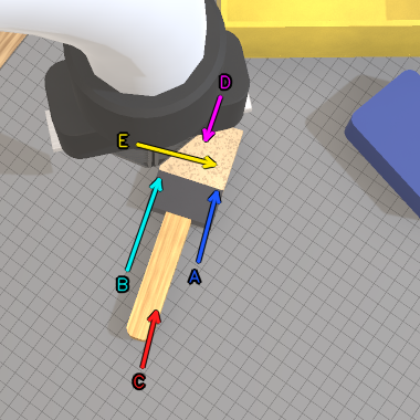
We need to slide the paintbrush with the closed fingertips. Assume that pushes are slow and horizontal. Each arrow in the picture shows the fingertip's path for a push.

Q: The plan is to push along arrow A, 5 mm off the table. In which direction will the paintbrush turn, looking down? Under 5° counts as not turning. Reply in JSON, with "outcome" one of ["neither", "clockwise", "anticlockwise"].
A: {"outcome": "anticlockwise"}
